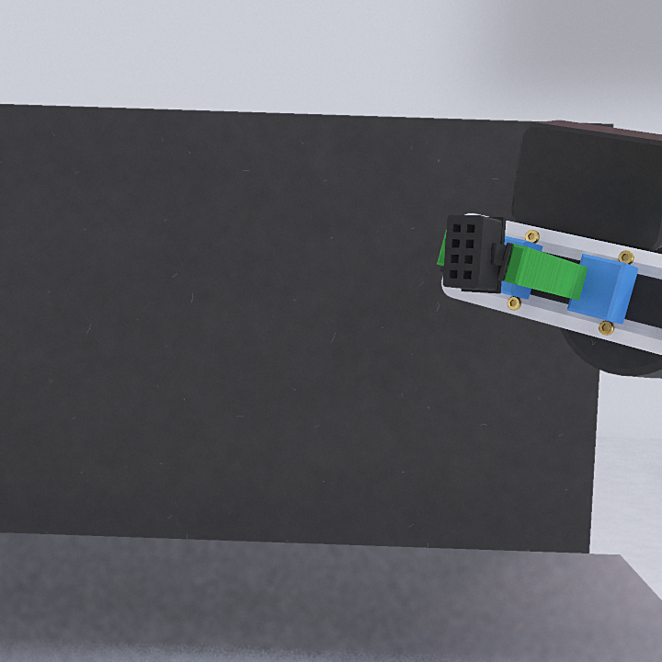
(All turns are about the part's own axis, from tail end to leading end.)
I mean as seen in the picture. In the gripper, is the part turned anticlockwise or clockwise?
anticlockwise
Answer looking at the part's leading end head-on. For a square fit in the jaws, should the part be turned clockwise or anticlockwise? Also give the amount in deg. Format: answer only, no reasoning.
11° clockwise
